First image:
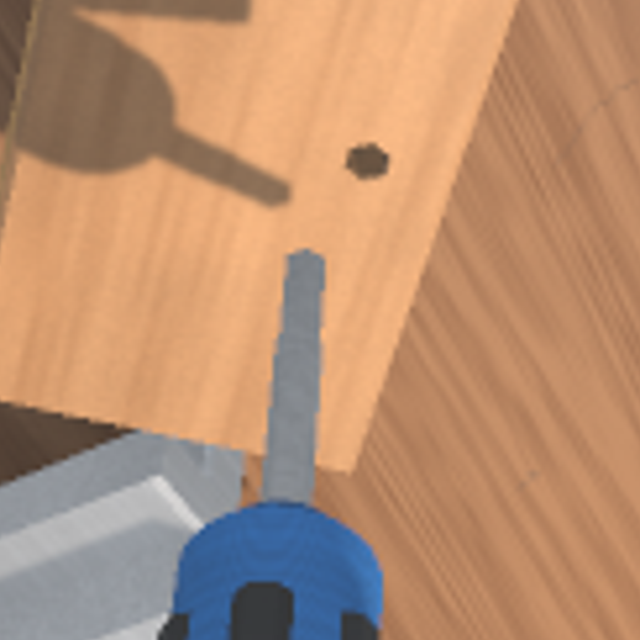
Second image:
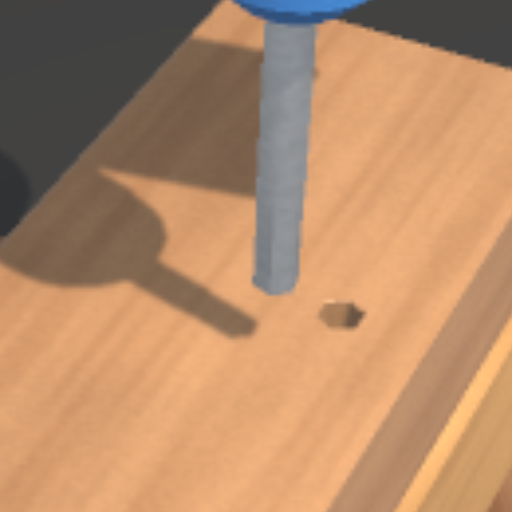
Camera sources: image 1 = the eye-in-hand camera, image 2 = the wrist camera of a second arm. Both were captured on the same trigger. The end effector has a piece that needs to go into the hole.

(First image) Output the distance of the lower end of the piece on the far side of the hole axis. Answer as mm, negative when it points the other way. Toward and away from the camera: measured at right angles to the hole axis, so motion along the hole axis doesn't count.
+6
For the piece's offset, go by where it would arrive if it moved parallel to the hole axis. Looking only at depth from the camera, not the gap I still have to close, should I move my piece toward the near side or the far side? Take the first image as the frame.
Toward the near side.
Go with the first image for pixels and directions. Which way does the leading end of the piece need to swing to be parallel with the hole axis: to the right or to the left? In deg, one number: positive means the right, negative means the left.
0.0
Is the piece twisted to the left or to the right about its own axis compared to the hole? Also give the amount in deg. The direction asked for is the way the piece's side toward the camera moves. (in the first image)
Can't tell exactly from this view: somewhere between 30.0° left and 2.0° right. I'd look again from closer, or from another side.
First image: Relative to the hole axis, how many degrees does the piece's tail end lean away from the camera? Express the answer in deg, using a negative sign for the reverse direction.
0.0
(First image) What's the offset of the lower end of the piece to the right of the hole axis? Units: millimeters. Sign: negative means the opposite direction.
-5
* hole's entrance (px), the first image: (366, 162)
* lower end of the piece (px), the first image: (306, 263)
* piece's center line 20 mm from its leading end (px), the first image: (291, 438)
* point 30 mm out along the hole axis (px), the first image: (355, 416)
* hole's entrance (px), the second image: (340, 313)
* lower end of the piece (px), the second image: (275, 283)
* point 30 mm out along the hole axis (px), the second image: (363, 39)
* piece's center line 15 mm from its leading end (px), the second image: (283, 146)
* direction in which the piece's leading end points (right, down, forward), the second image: [-0.08, 0.74, 0.67]
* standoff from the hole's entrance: 7 mm
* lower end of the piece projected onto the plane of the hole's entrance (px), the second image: (271, 344)
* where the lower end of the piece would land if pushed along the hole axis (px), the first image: (310, 210)
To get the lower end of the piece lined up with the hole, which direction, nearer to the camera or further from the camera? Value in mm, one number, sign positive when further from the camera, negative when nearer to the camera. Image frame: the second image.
+5
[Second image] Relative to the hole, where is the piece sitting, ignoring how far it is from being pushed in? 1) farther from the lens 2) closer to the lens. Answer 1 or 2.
2
